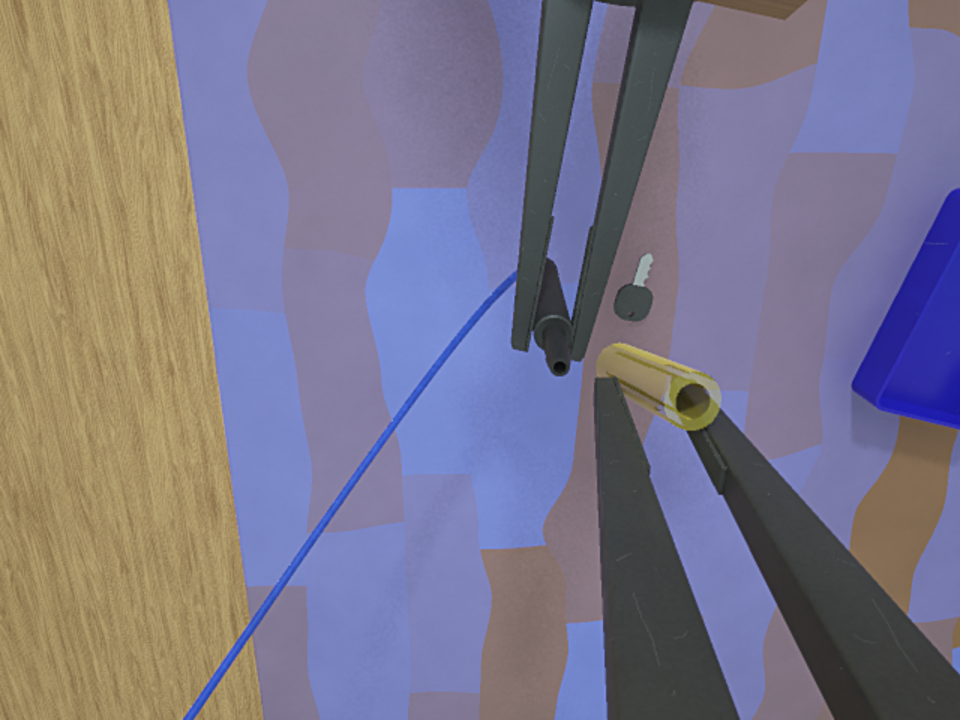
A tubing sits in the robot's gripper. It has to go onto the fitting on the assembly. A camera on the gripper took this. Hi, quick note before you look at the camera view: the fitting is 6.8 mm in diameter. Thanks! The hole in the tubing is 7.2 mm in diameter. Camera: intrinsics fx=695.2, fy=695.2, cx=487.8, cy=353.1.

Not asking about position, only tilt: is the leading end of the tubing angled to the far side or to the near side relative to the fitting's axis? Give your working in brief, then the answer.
Leading end at [617, 365]
30 mm back along its center line: [664, 388]
If it were straight, that would be at [638, 419]
The difference has a component of 20.9 px to the near side
At about 4.12 px/mm, that's 20.9 / 4.12 = 5.1 mm
Its rear end leans asin(5.1 / 30) = 10° that way, so its leading end points to the far side
=> far side

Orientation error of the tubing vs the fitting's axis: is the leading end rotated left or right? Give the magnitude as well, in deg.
left, 14°

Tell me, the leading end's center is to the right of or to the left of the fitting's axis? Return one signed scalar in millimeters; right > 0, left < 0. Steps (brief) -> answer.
Leading end at [617, 365], fitting at [559, 367]
Gap along the axis ≈ 1.8 mm
Pushed straight on, it lands at [616, 363]
Its miss has a component of 55.9 px right
Scale that way ≈ 3.88 px/mm
Offset = 55.9 / 3.88 = 14.4 mm
=> 14.4
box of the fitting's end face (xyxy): [549, 358, 570, 376]
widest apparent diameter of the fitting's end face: 20 px
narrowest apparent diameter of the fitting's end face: 19 px
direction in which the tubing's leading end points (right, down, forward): [-0.15, -0.14, 0.98]
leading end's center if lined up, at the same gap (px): [560, 370]
